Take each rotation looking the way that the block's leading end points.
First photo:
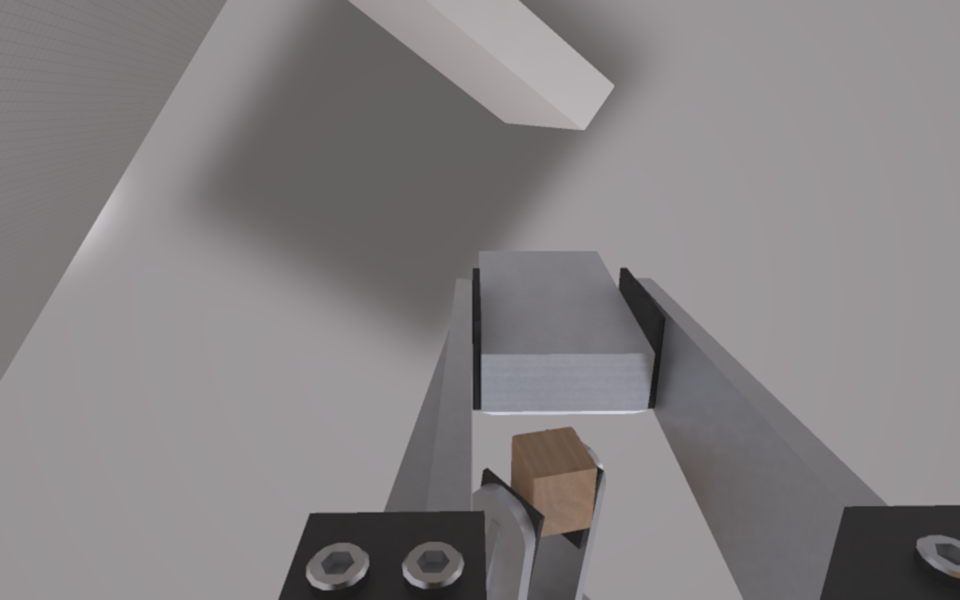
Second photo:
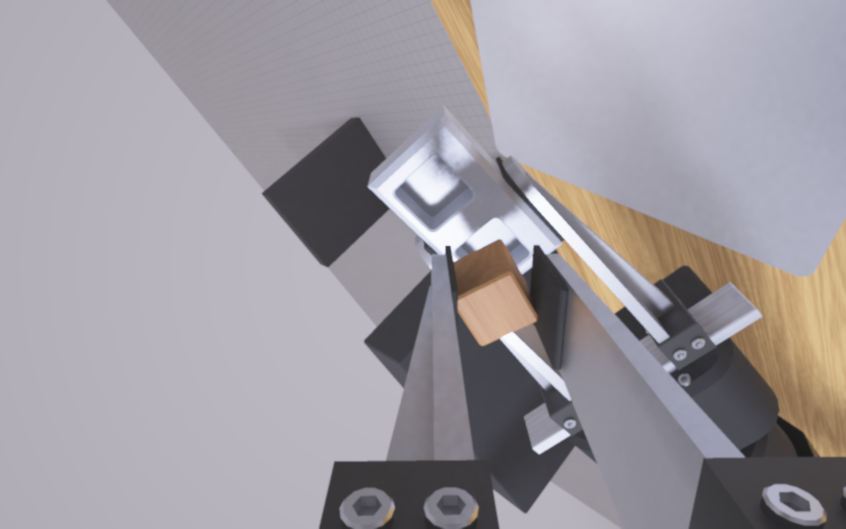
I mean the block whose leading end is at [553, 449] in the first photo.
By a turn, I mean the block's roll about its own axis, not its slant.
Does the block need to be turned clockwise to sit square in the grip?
yes
